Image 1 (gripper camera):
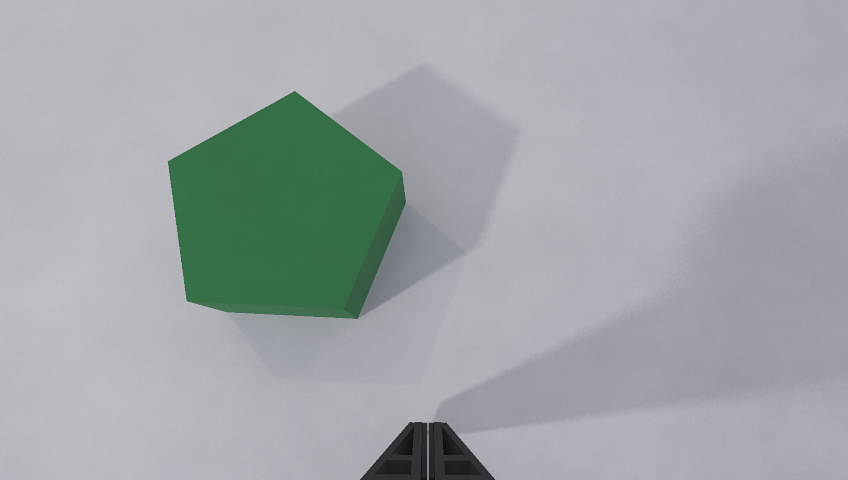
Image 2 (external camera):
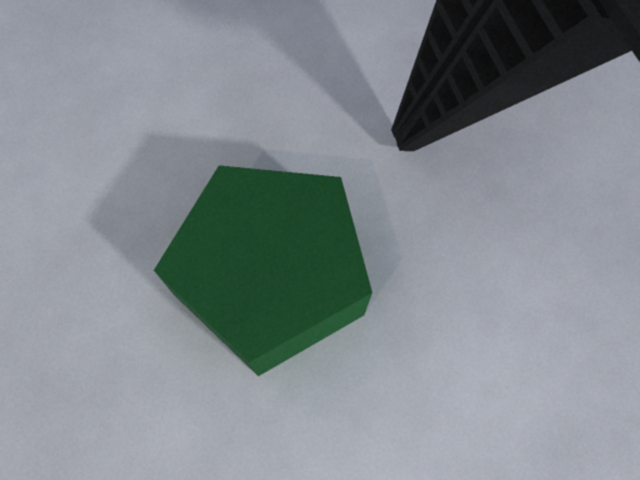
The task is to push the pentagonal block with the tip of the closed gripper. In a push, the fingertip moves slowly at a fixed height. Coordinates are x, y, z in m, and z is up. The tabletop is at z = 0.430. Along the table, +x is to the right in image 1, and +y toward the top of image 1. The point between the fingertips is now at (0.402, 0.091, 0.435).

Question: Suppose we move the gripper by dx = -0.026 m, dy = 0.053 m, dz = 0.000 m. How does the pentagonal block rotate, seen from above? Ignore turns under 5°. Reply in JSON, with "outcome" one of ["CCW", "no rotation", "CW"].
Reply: {"outcome": "no rotation"}

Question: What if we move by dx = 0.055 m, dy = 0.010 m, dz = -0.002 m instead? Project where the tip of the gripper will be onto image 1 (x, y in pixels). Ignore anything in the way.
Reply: (602, 399)
